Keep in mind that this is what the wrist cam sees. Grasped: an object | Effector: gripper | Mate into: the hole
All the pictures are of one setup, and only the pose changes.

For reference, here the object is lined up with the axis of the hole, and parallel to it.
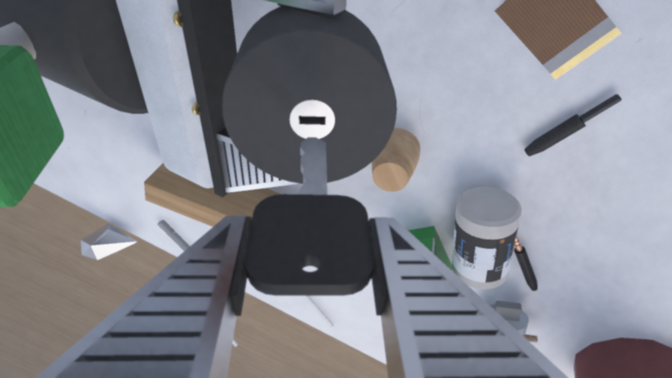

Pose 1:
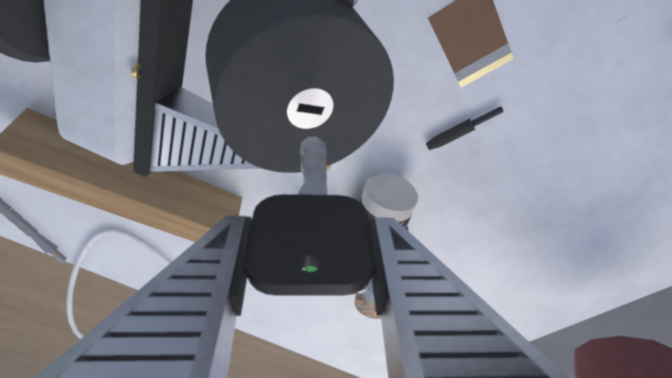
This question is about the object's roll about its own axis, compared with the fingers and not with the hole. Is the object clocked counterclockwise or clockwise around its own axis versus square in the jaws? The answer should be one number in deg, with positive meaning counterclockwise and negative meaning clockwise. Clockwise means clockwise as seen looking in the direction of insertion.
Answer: 0

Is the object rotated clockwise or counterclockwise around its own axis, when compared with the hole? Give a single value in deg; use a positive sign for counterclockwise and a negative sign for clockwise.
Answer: 17

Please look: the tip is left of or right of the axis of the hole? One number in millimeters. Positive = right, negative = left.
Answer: -3.2

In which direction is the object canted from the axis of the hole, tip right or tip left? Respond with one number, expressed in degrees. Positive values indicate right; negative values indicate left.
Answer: 13

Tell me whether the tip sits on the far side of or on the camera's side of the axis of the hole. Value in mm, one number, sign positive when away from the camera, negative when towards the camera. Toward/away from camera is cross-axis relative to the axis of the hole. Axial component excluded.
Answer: 3.8
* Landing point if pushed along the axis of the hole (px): x=304, y=122
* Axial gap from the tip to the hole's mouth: 8.3 mm

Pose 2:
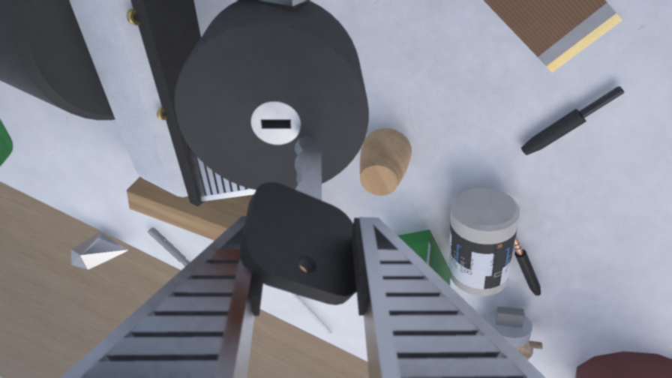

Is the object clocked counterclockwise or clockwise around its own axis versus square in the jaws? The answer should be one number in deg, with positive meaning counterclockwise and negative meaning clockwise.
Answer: -28

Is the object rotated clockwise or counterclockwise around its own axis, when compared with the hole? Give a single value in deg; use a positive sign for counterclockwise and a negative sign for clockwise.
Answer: -29

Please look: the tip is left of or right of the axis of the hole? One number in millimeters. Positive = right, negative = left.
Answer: 9.1

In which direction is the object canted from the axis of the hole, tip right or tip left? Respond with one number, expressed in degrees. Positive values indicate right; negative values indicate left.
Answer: 0

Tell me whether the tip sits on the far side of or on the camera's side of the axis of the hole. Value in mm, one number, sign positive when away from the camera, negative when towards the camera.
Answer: 3.6
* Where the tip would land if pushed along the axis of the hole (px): x=307, y=138
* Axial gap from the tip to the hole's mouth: 1.1 mm

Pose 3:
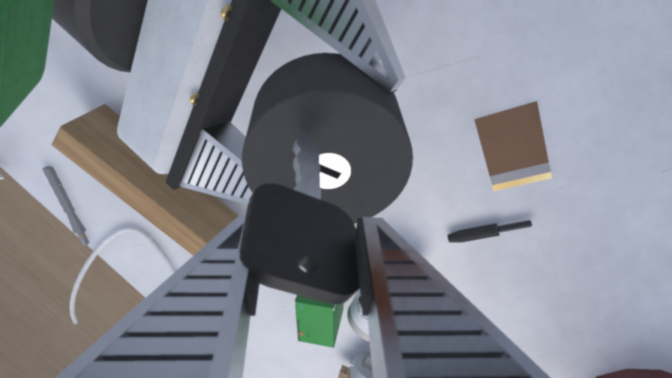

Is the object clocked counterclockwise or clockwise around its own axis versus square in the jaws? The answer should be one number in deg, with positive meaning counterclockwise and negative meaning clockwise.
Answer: -26

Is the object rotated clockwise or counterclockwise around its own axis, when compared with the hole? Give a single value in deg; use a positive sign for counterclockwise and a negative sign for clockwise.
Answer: 1

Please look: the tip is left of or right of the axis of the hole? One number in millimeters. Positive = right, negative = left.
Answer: -6.9

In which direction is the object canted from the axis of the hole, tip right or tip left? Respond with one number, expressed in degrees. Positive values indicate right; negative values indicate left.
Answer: -1

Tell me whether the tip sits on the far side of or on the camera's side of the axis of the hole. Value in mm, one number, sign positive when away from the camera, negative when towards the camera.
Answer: -13.5
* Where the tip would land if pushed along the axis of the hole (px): x=305, y=134
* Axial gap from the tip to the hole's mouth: 2.6 mm

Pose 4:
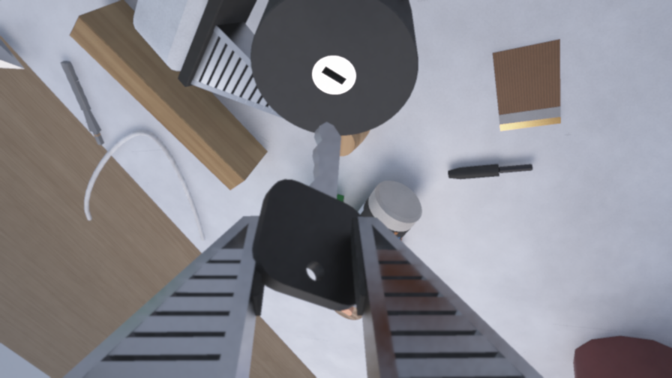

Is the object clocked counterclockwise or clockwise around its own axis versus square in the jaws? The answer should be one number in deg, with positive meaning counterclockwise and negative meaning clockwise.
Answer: -30

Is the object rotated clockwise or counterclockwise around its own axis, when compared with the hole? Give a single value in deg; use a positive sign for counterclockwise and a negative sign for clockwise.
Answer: 0

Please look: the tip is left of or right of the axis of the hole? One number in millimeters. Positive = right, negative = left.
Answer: 0.0

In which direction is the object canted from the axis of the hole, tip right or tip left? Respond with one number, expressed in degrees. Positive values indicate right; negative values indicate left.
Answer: 0

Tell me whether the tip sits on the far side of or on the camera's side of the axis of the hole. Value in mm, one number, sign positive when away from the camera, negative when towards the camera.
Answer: -0.2
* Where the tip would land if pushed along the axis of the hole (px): x=334, y=75
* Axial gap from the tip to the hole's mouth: 25.5 mm

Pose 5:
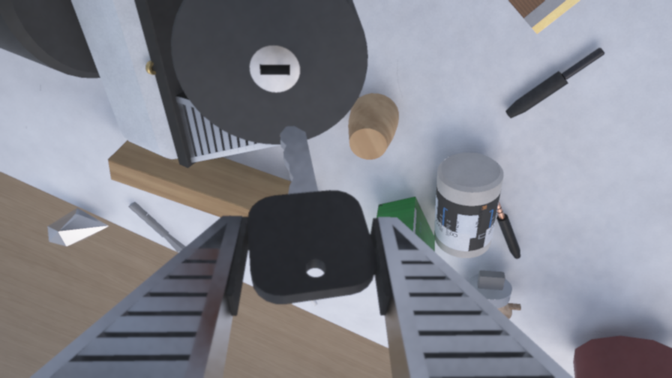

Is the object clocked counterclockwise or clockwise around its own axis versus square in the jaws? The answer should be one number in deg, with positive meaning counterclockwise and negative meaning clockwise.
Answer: -1

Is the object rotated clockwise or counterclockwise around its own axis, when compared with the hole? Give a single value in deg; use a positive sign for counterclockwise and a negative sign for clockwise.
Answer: 0

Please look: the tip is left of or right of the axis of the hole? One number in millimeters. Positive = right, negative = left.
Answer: 4.6

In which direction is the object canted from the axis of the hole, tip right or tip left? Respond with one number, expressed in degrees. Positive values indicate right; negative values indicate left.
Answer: -6

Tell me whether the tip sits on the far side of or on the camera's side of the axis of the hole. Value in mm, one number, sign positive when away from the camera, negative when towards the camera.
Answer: 11.9
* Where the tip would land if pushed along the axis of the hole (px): x=290, y=108
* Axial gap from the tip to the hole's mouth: 11.5 mm

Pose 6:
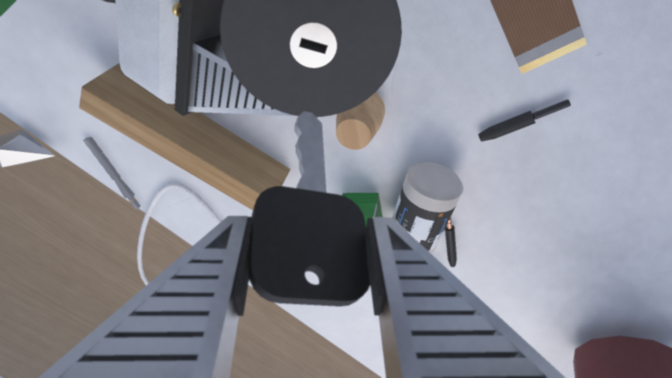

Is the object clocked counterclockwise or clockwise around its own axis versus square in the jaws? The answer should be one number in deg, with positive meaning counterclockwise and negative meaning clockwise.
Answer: -17

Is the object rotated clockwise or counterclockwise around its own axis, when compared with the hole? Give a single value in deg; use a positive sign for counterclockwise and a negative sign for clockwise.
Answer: -2

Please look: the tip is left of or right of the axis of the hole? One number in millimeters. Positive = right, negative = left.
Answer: -2.0

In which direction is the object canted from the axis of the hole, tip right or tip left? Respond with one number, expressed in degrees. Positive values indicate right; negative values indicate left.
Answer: -2

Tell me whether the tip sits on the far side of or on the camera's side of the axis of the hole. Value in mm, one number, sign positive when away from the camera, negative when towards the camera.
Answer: 7.9
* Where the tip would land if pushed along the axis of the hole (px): x=307, y=70
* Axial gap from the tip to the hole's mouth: 24.1 mm

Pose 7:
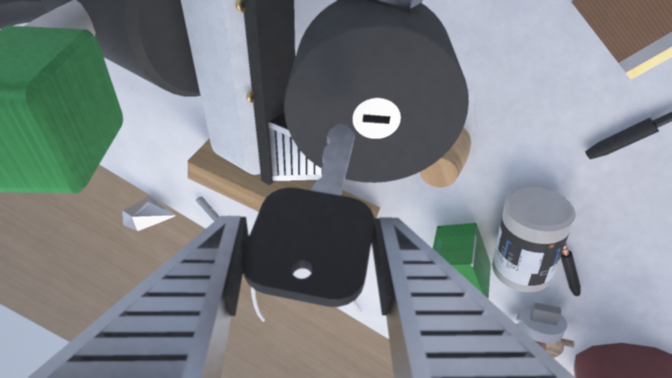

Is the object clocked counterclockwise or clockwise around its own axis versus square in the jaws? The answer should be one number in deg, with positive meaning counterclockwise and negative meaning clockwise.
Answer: 1

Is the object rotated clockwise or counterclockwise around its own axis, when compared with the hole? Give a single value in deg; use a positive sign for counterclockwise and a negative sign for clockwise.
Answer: 0

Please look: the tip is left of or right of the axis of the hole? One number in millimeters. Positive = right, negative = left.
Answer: -9.6

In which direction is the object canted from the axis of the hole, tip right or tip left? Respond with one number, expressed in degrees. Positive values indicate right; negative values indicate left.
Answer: 8

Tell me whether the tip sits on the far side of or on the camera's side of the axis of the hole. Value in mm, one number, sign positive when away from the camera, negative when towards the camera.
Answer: -2.5
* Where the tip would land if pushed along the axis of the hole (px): x=343, y=111
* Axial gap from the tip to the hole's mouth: 8.0 mm
